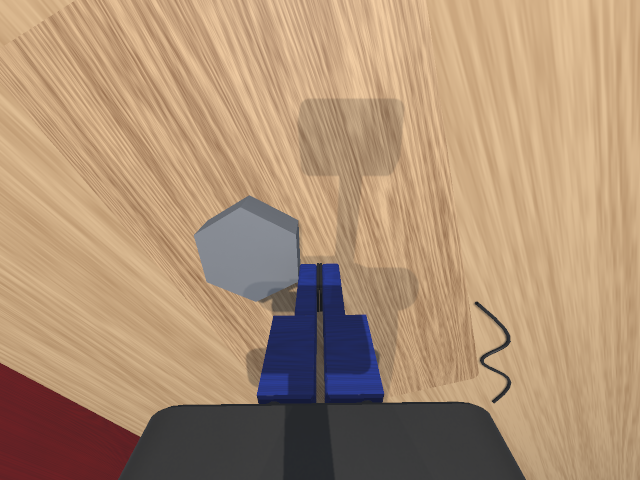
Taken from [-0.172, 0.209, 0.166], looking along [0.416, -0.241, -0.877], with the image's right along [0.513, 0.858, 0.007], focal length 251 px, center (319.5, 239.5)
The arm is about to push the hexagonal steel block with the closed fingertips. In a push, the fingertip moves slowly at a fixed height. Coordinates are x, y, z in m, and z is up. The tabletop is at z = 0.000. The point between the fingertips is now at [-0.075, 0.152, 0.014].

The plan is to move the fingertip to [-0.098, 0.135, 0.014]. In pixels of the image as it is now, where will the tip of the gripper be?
[282, 262]

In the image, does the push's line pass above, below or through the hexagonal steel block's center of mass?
Through it

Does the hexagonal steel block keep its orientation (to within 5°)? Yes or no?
Yes
